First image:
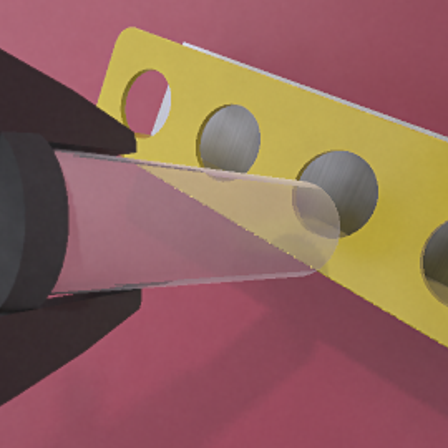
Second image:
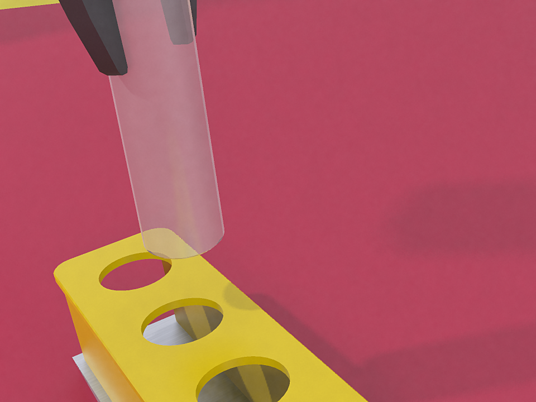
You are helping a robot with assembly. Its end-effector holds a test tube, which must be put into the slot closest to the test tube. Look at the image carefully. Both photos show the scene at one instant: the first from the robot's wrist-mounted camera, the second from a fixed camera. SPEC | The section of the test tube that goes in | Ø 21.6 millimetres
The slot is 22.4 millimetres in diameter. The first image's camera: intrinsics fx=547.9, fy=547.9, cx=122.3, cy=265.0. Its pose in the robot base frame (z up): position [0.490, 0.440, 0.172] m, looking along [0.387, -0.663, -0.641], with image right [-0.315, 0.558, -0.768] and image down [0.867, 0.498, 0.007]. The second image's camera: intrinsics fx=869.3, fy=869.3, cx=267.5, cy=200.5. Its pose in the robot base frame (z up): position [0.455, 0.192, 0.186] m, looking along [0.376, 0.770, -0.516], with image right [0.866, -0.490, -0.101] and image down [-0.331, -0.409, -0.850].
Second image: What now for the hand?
Swing the test tube's rear end 2.2° left and 4.9° away from the camera, pivoting on its leading end. Move the test tube 5 mm left and 6 mm toward the camera. Then push it straight in.
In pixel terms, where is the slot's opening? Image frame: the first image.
(332, 194)
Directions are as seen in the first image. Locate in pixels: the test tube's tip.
(297, 229)
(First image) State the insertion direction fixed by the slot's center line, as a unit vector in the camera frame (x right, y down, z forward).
[0.70, -0.06, 0.71]
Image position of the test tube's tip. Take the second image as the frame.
(184, 238)
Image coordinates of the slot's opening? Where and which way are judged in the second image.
(182, 320)
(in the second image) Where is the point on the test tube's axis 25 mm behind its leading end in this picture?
(169, 154)
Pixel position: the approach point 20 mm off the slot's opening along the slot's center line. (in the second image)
(166, 255)
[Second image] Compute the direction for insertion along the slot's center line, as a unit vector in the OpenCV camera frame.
[0.16, 0.89, 0.42]
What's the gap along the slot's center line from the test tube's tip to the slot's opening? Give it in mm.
20 mm
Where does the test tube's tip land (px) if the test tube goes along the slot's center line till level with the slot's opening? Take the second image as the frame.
(199, 303)
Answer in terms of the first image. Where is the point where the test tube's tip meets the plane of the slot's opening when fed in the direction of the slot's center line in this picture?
(335, 227)
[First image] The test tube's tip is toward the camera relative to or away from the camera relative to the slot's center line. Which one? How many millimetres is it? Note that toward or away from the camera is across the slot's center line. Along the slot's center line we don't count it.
Toward, 1 mm
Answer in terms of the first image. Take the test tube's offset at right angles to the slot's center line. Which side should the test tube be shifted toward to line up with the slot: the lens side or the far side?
the far side
